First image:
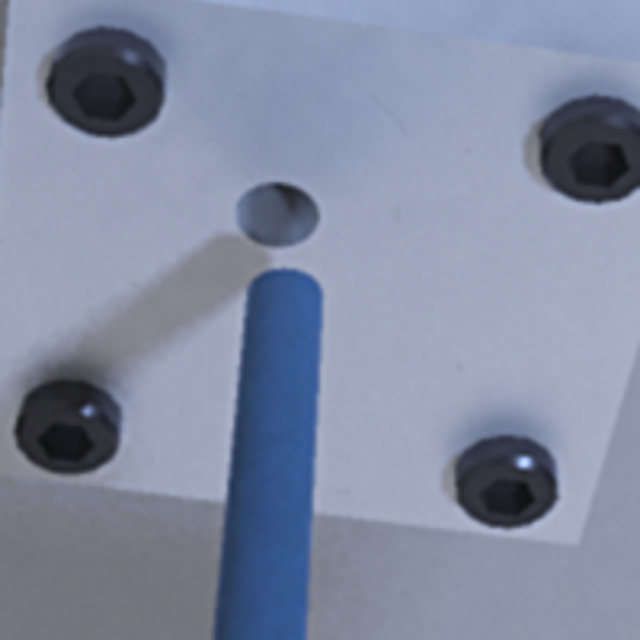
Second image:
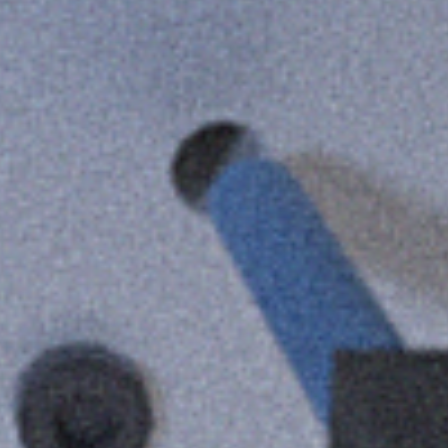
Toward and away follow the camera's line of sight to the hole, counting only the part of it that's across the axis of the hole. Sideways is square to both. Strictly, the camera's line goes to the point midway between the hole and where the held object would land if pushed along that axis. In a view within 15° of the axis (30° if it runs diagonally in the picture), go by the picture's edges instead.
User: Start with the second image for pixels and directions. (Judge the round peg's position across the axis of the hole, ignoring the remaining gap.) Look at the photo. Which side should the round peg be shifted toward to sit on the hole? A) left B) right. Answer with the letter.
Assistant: A
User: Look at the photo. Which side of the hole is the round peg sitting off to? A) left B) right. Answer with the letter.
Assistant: B
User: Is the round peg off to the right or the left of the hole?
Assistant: It's off to the right.
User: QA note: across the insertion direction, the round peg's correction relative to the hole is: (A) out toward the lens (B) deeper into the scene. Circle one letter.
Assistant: B
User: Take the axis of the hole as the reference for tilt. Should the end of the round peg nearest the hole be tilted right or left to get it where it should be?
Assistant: right
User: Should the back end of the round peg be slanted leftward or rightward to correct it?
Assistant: It should be slanted leftward.
